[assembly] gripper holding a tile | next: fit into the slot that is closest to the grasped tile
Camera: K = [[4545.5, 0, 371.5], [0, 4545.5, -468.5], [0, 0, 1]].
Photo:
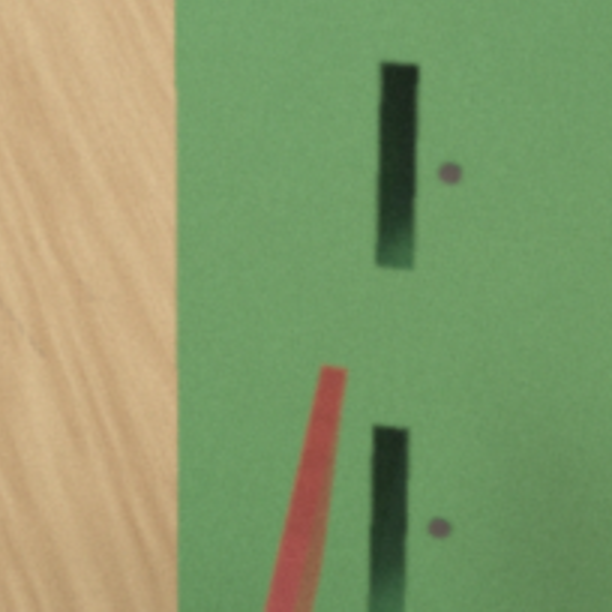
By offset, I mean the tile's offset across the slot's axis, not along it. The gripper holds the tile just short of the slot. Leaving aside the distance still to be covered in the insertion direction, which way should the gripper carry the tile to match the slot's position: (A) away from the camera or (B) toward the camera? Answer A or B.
B

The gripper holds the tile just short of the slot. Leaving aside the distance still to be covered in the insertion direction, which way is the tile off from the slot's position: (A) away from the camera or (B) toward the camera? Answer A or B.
A

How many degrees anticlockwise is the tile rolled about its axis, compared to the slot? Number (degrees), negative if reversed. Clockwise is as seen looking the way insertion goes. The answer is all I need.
-5

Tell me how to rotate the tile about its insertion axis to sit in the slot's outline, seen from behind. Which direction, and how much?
Counterclockwise, 5 degrees

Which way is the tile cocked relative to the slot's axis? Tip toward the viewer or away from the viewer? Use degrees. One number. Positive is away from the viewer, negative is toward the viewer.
1

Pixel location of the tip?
(322, 465)

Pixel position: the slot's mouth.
(397, 167)

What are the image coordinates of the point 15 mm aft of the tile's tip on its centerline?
(292, 595)

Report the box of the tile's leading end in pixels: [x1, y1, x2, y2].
[296, 362, 348, 565]

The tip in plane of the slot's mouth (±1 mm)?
no

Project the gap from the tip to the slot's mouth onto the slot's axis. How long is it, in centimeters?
3.0 cm

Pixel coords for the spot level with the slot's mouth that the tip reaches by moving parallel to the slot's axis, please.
(375, 227)

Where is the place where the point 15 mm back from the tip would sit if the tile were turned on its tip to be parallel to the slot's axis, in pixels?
(292, 597)
